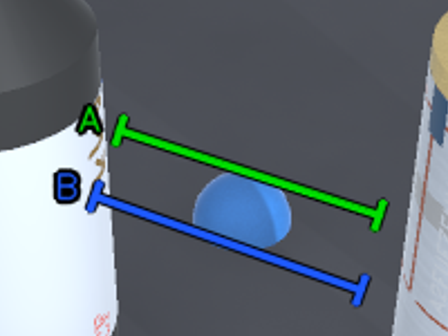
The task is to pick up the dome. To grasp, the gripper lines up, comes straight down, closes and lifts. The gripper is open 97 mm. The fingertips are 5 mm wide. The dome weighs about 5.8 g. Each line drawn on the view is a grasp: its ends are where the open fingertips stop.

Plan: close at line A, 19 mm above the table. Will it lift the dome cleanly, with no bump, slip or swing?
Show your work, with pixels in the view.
Open fingertips: (119, 130) and (379, 215)
Way in: clear.
Between the pads: nothing. They close 2 mm short of it.
Answer: No.
